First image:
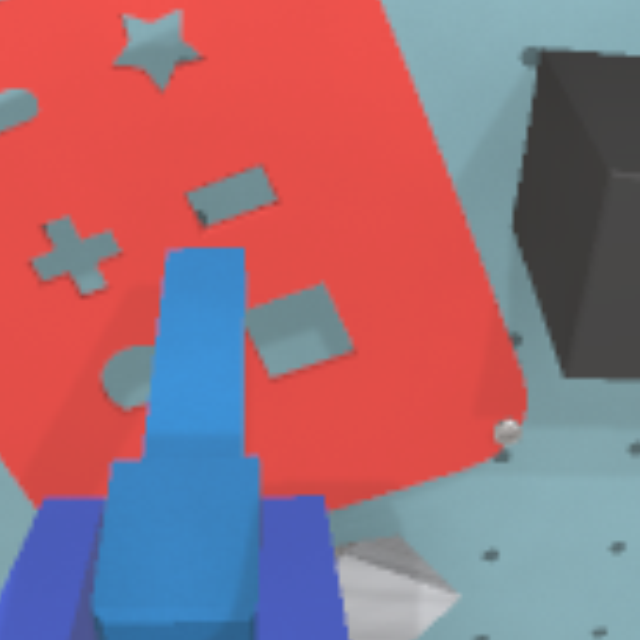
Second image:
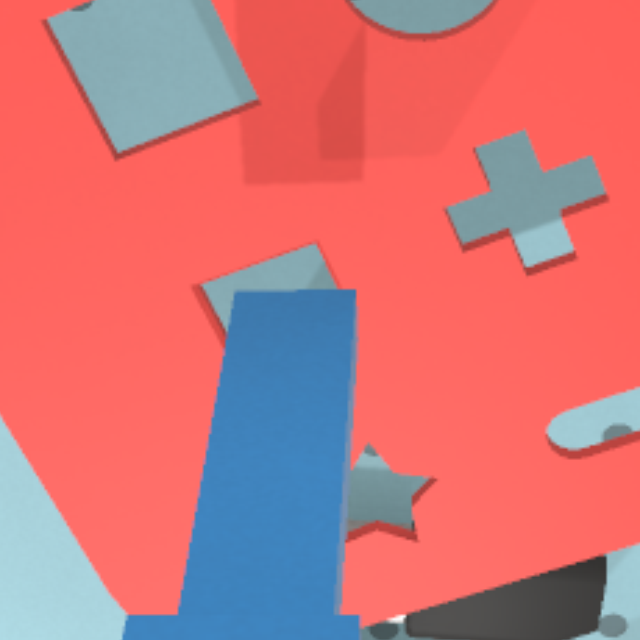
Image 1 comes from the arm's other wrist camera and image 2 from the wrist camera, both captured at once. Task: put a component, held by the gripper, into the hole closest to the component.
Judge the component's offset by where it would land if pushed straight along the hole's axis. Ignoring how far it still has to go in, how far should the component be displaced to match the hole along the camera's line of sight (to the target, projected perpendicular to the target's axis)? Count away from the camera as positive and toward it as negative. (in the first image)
-4 mm
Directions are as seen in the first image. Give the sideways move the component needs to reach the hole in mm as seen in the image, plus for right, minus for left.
+3 mm
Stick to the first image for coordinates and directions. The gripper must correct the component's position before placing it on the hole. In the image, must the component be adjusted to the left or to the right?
To the right
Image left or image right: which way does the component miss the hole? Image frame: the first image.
Image left
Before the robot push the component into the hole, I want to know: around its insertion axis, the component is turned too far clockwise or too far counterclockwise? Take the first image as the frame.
Too far clockwise
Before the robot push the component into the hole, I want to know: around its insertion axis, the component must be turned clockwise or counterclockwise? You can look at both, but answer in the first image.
Counterclockwise
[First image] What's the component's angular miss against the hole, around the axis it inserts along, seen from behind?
20.6 degrees clockwise
